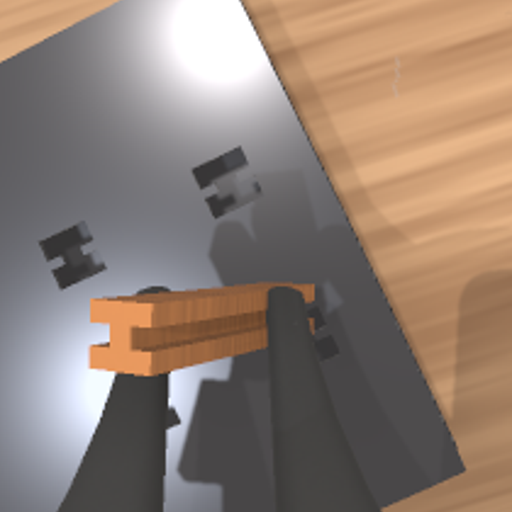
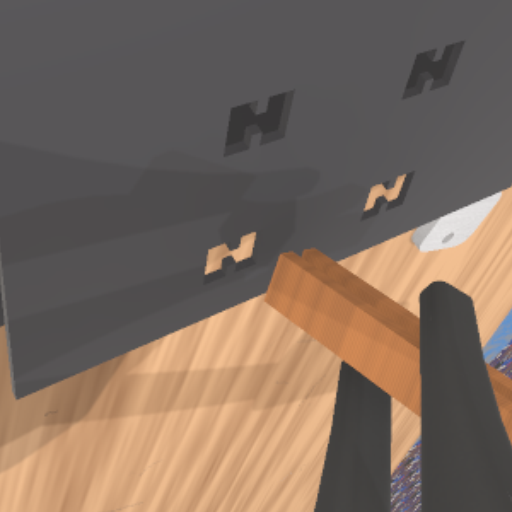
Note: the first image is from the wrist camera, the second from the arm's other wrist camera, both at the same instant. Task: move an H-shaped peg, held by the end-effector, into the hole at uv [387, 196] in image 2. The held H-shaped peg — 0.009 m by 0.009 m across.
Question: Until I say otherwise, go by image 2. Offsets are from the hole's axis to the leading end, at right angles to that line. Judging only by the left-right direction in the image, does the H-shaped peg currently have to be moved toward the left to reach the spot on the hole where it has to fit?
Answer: No
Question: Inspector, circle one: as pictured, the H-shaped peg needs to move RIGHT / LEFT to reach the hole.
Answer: Right
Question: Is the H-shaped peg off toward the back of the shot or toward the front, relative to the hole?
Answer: Toward the front
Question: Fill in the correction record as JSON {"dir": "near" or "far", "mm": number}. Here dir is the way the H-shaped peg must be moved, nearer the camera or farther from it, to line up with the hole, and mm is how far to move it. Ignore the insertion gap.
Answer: {"dir": "far", "mm": 12}
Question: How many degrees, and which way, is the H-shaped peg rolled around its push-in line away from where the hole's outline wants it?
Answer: 26° clockwise.
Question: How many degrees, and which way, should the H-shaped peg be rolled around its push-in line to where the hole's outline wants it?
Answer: 26° counterclockwise.
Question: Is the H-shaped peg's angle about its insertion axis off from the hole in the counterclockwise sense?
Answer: No.
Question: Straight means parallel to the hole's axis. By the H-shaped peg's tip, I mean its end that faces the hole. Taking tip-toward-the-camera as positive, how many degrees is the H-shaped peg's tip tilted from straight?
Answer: -7 degrees
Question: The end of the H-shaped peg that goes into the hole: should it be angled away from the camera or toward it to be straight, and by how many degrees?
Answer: Toward the camera, 7°
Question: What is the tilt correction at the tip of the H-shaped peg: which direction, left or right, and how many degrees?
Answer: Right, 18°
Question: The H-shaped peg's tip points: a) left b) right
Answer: a
